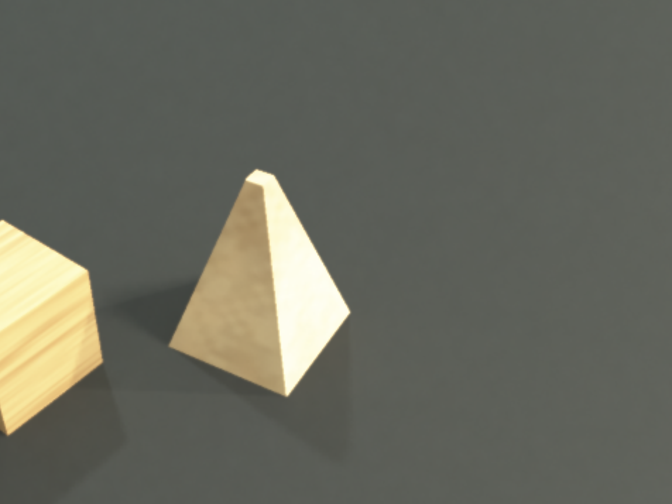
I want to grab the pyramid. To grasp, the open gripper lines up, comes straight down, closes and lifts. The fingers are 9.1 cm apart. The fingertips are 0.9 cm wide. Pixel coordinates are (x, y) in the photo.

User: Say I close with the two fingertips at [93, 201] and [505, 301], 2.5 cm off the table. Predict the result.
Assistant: It's held firmly, and lifts cleanly.
